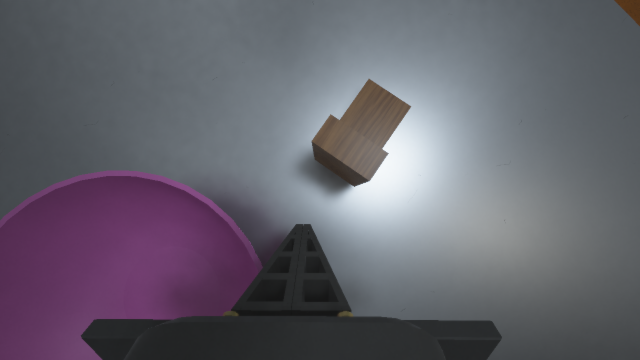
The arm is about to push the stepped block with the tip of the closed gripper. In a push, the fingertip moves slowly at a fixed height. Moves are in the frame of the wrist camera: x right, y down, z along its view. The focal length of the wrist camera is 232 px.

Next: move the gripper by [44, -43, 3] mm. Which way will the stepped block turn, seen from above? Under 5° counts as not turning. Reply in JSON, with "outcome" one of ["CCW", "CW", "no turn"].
{"outcome": "CCW"}

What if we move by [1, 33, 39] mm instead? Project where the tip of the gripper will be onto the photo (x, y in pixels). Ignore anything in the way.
[309, 263]

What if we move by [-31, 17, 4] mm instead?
[250, 257]

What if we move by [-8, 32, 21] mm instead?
[292, 272]

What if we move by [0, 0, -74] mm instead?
[281, 297]
